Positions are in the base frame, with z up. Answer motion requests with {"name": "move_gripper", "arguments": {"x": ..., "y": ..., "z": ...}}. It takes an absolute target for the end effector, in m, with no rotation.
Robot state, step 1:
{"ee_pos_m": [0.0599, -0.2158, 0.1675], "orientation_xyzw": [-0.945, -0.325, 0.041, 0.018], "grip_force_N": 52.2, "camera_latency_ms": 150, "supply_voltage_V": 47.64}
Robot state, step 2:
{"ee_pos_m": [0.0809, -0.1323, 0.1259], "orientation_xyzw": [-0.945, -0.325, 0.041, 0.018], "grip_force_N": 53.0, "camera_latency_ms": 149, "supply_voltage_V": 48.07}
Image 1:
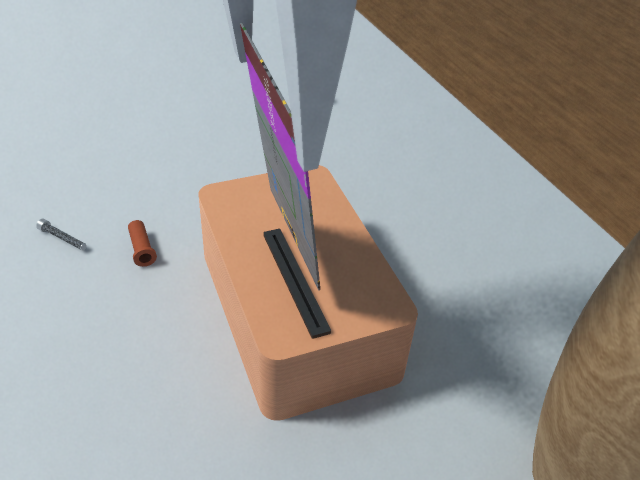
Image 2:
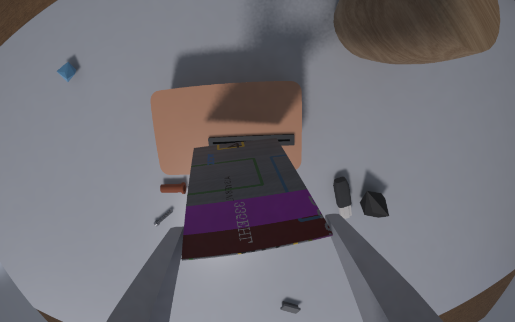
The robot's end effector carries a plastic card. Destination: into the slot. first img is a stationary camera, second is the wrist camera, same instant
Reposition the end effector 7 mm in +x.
{"name": "move_gripper", "arguments": {"x": 0.0879, "y": -0.1323, "z": 0.1259}}

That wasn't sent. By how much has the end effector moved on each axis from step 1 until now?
[0.0210, 0.0835, -0.0416]
